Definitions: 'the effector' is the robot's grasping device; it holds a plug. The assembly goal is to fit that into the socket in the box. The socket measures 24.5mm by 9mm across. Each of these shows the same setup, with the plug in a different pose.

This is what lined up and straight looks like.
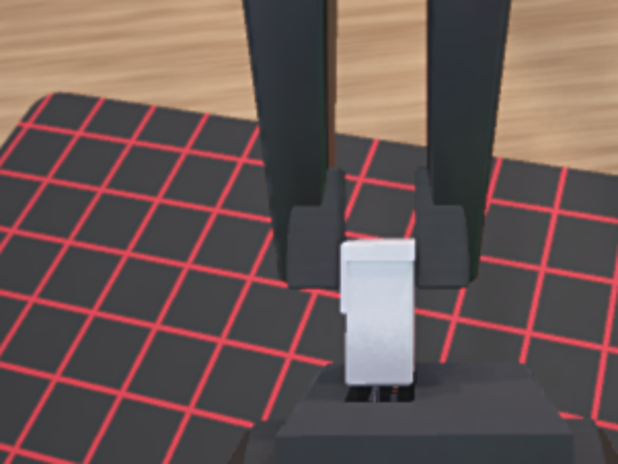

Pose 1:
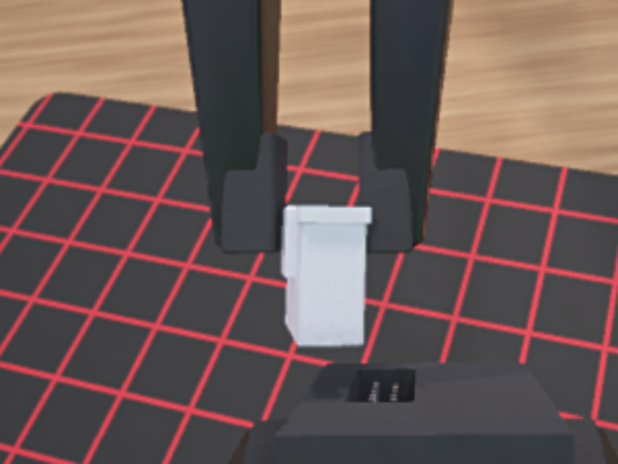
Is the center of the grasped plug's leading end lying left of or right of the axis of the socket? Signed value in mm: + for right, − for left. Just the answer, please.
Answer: -9

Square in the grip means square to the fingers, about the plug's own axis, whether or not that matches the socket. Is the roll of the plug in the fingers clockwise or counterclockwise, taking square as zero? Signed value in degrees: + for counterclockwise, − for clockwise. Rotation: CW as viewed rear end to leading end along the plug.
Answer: 15
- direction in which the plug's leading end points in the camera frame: [-0.02, 1.00, -0.09]

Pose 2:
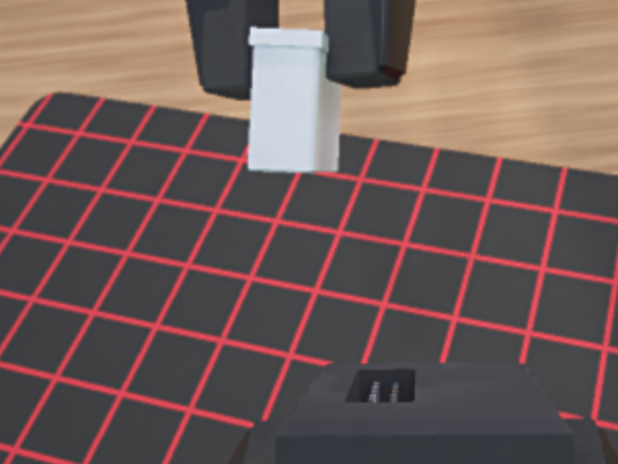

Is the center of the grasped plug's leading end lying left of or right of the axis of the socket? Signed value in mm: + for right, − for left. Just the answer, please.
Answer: -12

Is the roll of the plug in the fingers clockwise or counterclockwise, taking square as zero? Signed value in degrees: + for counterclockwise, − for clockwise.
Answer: 20
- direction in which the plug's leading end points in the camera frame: [-0.04, 1.00, -0.04]

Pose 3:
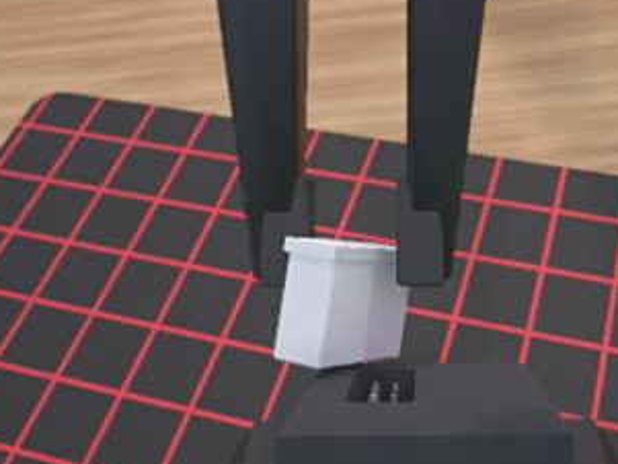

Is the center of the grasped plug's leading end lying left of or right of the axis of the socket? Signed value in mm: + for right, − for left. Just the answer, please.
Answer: -6

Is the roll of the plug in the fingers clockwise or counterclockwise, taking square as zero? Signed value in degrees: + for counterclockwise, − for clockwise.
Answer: -28
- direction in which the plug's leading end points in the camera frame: [-0.14, 0.99, -0.09]

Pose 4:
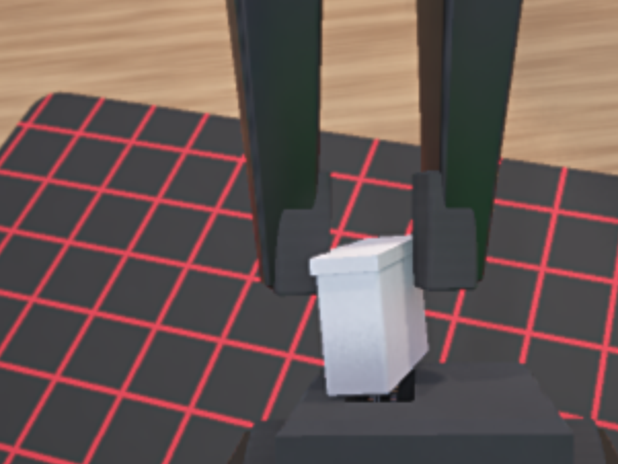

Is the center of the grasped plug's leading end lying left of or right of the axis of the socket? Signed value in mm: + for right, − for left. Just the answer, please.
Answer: 0

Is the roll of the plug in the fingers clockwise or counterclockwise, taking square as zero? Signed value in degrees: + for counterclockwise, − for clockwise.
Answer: -28
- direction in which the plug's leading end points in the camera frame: [0.09, 1.00, -0.03]

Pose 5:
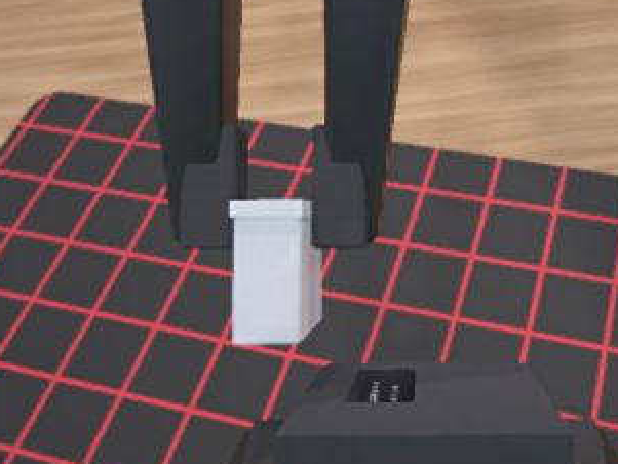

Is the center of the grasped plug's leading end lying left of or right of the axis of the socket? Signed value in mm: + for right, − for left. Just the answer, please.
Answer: -14

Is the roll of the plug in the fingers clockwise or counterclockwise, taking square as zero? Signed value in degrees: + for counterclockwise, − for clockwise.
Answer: 0
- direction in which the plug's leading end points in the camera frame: [0.00, 1.00, -0.09]

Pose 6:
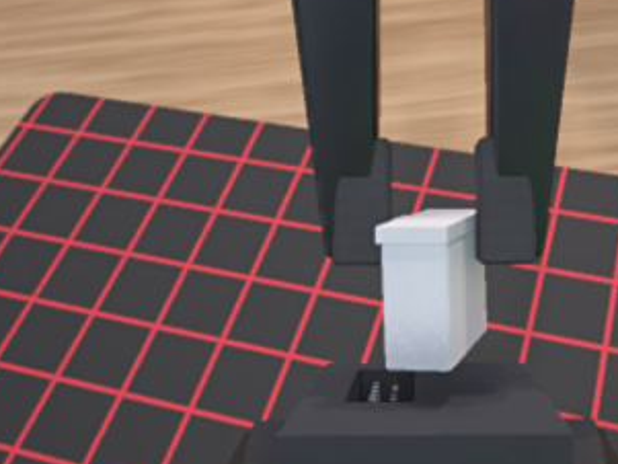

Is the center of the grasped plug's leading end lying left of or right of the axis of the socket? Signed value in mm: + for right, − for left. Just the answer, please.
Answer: 8

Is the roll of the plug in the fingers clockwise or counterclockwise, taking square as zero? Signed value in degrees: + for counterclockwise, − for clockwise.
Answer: -15
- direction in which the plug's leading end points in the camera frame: [0.04, 1.00, -0.01]

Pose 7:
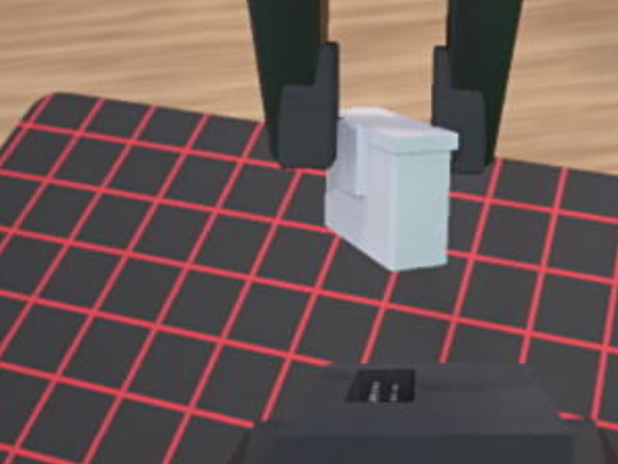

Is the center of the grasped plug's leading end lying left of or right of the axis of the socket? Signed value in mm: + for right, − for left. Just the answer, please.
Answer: 0

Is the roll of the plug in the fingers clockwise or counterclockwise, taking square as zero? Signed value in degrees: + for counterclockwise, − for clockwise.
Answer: 28
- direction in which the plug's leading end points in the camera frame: [-0.03, 0.99, 0.17]
